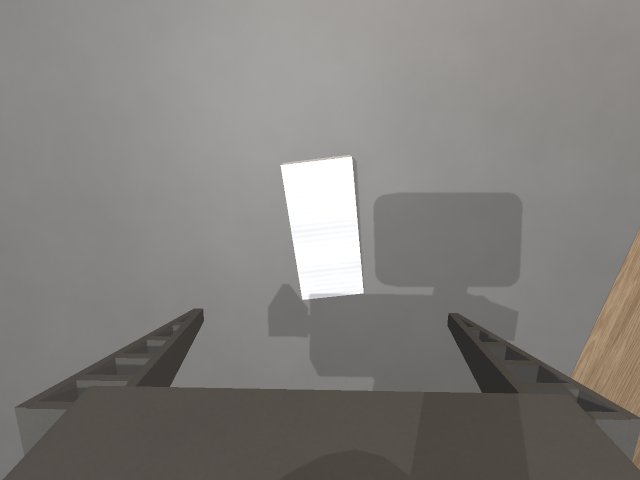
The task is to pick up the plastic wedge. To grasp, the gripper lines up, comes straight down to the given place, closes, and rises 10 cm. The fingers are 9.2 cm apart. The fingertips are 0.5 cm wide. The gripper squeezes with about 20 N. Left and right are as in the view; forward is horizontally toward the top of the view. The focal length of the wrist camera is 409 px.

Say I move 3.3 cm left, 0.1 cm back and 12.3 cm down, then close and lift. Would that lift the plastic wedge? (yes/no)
no

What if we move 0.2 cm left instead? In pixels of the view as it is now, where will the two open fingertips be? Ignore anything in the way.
[199, 315] and [444, 319]

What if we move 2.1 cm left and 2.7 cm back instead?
[156, 377] and [389, 381]

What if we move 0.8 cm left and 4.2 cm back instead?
[192, 410] and [419, 415]

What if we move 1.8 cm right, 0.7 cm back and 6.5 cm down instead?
[271, 273] and [444, 276]
